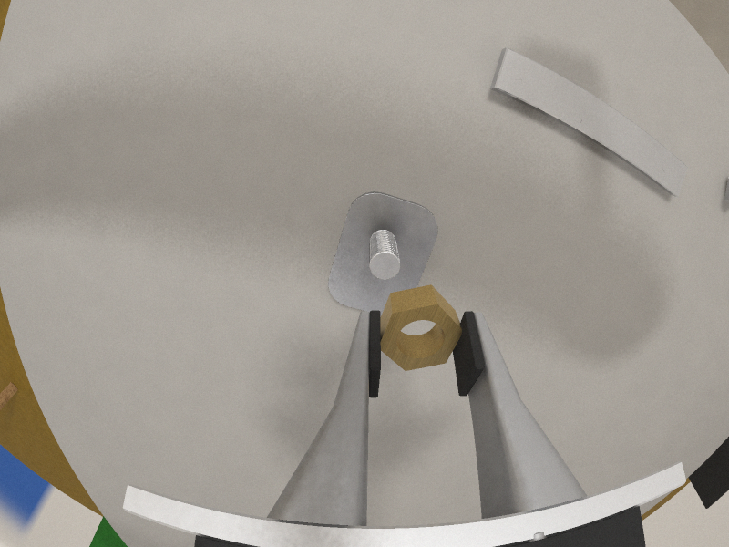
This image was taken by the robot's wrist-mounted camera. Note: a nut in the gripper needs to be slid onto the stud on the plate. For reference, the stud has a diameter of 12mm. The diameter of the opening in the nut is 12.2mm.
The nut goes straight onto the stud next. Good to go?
Not yet. Shift the nut 7.5 mm left. Then push it straight on.
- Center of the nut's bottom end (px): (416, 317)
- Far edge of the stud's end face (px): (387, 279)
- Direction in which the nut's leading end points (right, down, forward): [0.02, -0.44, 0.90]
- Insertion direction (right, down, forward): [0.02, -0.43, 0.90]
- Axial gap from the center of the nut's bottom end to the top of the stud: 36.5 mm
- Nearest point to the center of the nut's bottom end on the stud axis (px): (389, 320)
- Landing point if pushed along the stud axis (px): (405, 264)
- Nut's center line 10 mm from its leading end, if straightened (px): (420, 339)
